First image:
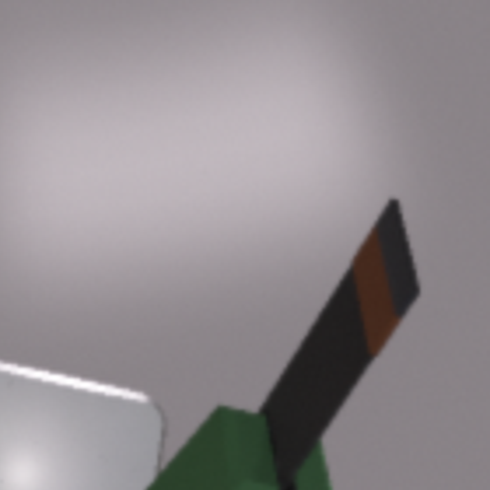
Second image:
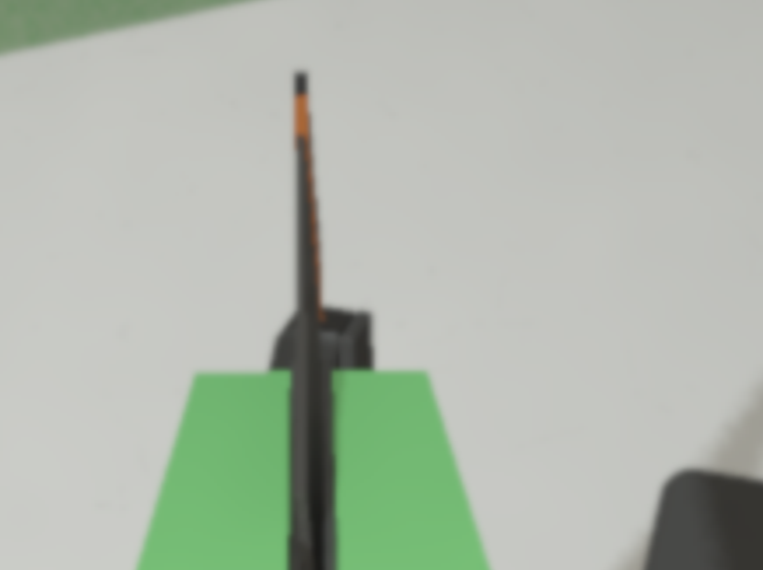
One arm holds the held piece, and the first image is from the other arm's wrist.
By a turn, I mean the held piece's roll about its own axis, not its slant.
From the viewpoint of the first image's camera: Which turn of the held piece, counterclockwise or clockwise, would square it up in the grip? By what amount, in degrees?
Counterclockwise, 4°
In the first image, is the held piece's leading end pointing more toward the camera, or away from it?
Toward
